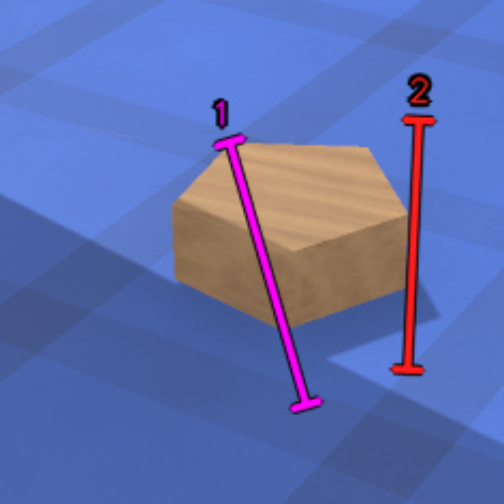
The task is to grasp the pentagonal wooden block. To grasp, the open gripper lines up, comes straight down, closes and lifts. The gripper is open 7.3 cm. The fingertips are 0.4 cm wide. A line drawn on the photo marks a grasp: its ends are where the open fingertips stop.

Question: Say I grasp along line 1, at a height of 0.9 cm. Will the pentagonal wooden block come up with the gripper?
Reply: Yes
